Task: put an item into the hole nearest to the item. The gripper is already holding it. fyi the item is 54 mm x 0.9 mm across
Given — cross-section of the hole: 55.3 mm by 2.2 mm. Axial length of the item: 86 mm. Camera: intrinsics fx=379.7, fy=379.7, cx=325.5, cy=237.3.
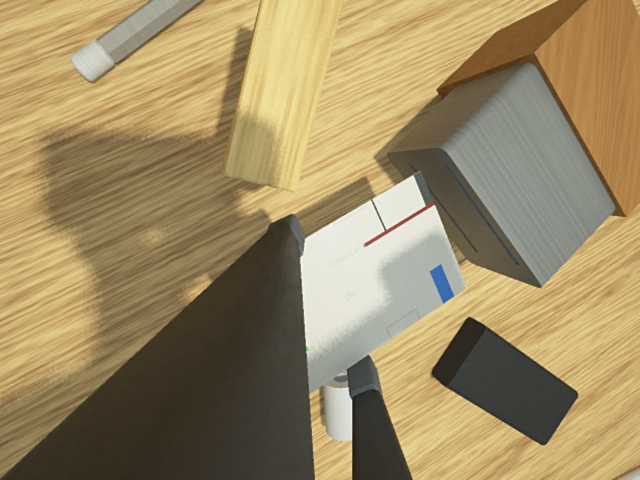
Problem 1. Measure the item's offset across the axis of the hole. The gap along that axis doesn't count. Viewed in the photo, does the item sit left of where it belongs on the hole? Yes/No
Yes
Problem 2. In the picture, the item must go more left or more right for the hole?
More right
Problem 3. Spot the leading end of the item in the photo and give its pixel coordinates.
(445, 232)
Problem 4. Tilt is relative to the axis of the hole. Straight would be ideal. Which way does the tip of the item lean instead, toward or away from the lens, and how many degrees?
Away from the lens, 9°
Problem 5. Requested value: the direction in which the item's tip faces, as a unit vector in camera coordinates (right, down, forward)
[0.85, -0.50, 0.18]
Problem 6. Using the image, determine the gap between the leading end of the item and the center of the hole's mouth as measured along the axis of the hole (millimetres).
14.9
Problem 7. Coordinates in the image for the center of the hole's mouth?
(483, 217)
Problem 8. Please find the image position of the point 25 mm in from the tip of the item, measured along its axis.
(393, 264)
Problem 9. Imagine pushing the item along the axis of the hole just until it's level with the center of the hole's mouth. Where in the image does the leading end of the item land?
(471, 206)
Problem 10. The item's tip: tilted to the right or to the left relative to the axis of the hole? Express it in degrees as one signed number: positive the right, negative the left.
12
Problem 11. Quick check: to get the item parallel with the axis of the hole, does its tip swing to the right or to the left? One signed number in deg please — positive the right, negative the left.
-12
